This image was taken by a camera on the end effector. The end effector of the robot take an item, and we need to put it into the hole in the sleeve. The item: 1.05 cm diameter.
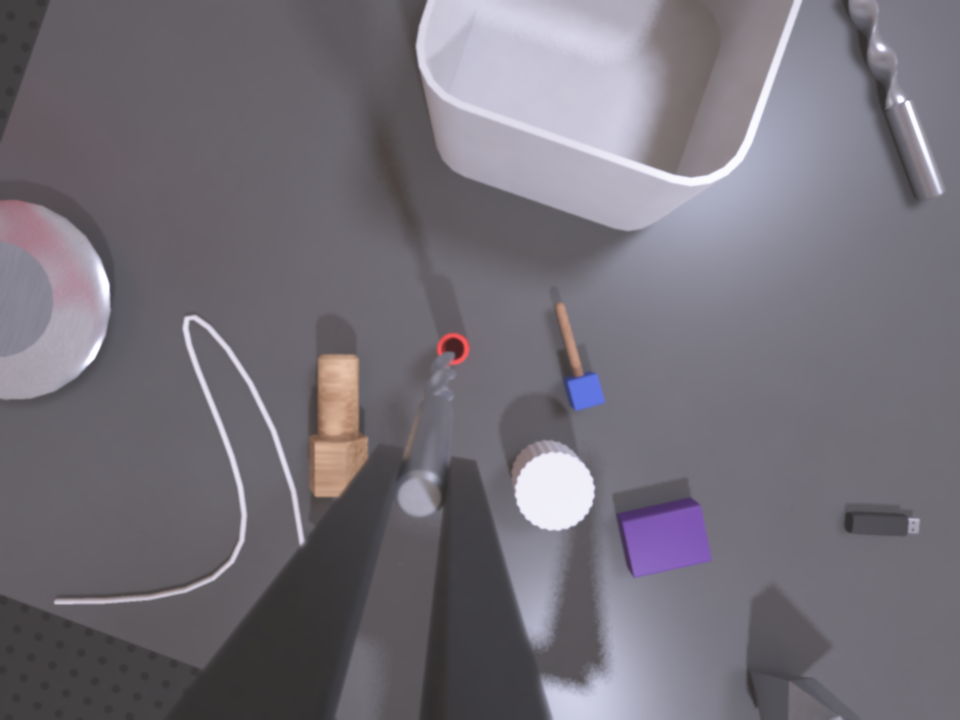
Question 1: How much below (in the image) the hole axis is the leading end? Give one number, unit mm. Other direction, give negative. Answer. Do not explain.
5.0
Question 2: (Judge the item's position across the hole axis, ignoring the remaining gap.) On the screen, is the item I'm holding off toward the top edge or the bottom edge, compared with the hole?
bottom
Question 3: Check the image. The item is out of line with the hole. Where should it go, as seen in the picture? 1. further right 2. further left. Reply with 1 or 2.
1
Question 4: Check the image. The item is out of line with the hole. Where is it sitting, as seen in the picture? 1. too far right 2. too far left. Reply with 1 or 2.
2
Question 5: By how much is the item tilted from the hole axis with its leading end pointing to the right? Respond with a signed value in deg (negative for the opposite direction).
-1
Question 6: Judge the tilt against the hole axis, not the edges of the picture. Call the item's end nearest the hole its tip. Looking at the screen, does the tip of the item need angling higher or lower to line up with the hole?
Lower
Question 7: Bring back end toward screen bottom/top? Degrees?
Toward screen top, 11°
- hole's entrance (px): (452, 348)
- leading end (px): (445, 361)
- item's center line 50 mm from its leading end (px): (438, 398)
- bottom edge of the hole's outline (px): (452, 360)
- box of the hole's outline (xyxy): [440, 337, 464, 360]
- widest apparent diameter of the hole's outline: 24 px
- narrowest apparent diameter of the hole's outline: 24 px
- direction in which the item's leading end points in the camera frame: [-0.03, -0.23, 0.97]
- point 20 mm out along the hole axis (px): (450, 349)
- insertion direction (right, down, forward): [-0.01, -0.04, 1.00]
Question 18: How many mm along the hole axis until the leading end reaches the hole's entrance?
Can't tell exactly from nearly end-on: probably 0 to 16 mm. A side view would settle it.
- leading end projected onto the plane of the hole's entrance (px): (446, 360)
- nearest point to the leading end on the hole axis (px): (451, 349)
